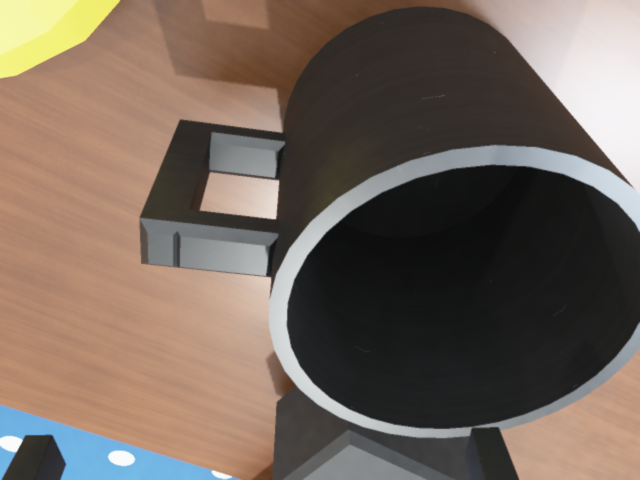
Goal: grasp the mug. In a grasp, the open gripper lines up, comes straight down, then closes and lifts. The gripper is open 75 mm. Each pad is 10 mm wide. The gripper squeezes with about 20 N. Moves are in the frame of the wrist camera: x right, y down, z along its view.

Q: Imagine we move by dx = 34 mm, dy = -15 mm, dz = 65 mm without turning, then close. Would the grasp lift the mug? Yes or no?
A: No

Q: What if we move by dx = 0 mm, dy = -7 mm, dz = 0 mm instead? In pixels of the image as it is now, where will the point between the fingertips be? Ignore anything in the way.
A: (264, 409)

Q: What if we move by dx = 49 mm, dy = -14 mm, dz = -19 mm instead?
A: (573, 399)
